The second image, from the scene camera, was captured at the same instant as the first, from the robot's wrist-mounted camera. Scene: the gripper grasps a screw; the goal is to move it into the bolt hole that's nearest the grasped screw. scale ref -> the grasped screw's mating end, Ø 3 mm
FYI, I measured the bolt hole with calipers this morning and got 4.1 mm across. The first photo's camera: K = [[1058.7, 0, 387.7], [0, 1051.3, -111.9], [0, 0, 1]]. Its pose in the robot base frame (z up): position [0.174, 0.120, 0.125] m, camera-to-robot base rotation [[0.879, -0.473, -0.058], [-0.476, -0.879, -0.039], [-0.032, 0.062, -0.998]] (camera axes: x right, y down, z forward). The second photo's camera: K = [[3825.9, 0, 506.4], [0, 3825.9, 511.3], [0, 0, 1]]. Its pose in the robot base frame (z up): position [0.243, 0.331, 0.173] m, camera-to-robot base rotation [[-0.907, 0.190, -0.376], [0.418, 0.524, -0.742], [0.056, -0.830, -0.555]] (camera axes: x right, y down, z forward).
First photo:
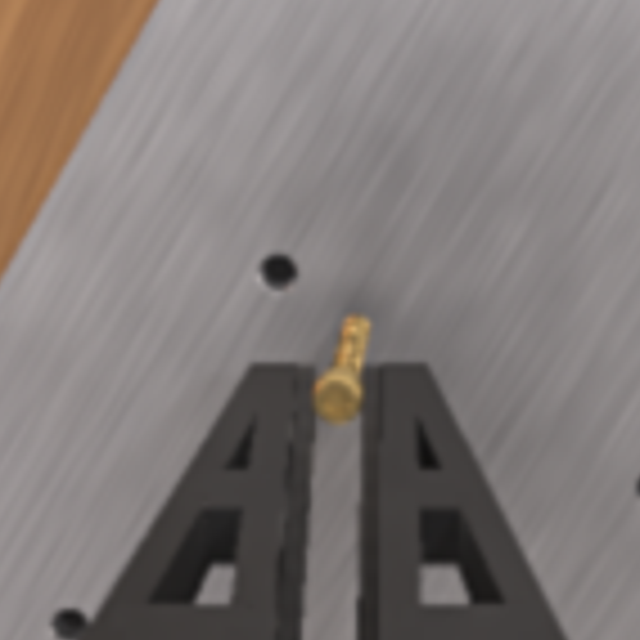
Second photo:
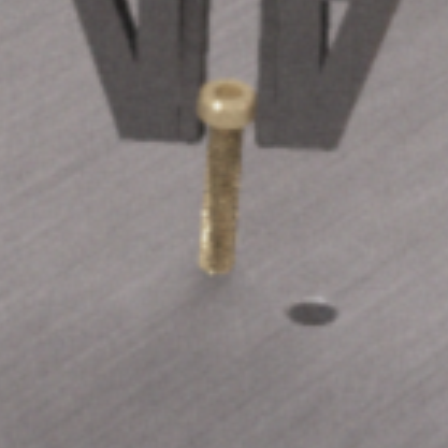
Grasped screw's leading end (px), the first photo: (356, 327)
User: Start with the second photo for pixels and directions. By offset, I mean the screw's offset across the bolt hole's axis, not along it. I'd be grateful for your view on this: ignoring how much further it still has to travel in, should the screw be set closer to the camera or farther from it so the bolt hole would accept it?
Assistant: closer
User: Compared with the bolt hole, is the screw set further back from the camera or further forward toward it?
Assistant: Further back
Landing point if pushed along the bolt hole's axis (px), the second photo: (216, 267)
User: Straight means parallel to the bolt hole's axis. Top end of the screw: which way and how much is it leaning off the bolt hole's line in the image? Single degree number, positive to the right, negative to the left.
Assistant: 3°
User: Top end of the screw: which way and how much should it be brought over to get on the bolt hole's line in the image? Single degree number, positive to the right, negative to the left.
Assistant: -3°
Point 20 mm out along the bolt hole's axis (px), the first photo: (248, 366)
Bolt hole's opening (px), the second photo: (312, 311)
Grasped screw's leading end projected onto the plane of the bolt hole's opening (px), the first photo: (356, 326)
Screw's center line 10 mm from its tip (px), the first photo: (345, 369)
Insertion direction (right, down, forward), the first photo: [0.03, -0.06, 1.00]
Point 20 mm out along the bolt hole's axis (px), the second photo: (319, 93)
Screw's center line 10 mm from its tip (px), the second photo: (223, 162)
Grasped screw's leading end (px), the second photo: (216, 264)
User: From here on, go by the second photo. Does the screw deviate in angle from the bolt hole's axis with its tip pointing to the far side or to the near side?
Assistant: Far side
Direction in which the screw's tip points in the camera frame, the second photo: [-0.10, 0.79, 0.60]
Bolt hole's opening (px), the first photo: (278, 273)
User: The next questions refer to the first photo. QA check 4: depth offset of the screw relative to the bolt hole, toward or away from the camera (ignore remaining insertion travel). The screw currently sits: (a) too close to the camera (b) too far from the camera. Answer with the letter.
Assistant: b
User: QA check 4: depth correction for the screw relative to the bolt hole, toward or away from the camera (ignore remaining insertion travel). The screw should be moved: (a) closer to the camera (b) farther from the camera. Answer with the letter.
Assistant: a
